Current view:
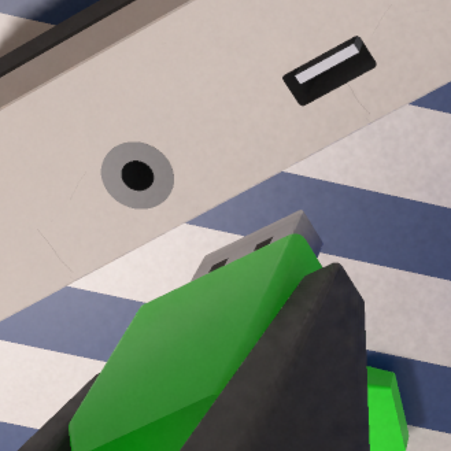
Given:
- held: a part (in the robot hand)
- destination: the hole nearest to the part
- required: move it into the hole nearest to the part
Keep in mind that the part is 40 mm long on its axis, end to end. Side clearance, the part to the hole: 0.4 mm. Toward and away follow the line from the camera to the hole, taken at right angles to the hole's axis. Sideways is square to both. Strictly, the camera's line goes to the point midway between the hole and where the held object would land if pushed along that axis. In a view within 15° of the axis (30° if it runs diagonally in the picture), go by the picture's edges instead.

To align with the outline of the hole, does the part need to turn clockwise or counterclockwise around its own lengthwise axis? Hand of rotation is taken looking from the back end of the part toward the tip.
counterclockwise
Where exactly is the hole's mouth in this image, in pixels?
(329, 71)
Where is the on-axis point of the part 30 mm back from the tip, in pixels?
(194, 392)
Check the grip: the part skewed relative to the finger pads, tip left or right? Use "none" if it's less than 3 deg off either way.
none
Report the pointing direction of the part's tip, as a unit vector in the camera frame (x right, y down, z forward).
[0.02, -0.38, 0.93]
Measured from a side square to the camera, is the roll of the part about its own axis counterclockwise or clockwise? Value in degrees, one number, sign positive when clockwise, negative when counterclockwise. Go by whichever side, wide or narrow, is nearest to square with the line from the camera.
35.6
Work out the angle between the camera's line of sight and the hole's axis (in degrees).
20.8 deg
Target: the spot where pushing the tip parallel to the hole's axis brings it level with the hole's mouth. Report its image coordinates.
(346, 65)
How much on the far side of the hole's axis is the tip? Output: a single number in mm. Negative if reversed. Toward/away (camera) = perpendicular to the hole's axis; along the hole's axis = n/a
-2
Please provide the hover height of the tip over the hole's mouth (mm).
60 mm
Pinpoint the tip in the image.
(264, 249)
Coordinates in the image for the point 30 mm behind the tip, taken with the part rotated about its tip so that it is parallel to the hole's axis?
(198, 397)
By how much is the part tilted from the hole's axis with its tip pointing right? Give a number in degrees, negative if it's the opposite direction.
0.9
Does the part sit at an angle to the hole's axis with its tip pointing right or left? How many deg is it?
right, 0.9 deg
